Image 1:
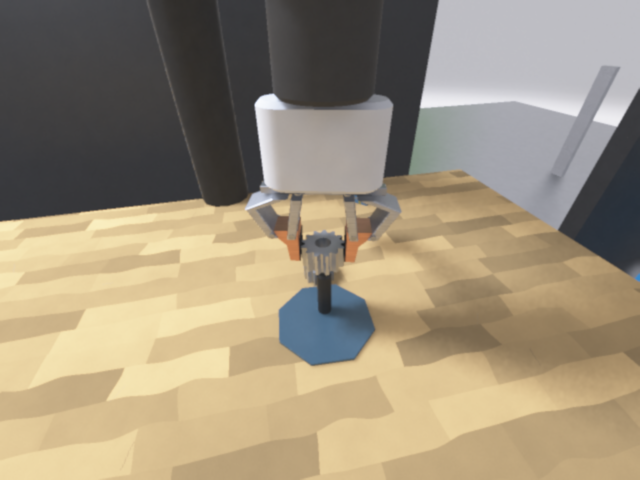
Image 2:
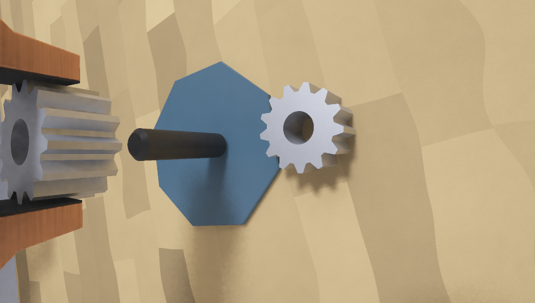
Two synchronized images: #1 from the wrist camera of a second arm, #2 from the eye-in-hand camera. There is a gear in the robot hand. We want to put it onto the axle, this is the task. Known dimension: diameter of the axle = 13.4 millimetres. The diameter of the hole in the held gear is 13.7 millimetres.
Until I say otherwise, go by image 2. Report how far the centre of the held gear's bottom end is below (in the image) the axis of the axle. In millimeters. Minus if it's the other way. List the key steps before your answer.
Leading end at (91, 144), axle at (134, 144)
Gap along the axis ≈ 15.7 mm
Pushed straight on, it lands at (133, 144)
Its miss has a component of 0.1 px toward the bottom of the picture
Scale that way ≈ 2.49 px/mm
Offset = 0.1 / 2.49 = 0.0 mm
=> 0.0
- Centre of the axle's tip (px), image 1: (323, 273)
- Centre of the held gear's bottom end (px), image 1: (323, 260)
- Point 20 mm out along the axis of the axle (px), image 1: (323, 256)
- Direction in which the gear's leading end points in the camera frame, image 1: [0.04, 0.80, 0.60]
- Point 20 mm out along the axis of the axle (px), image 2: (79, 143)
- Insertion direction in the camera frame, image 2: [0.51, 0.00, 0.86]
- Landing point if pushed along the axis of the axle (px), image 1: (323, 273)
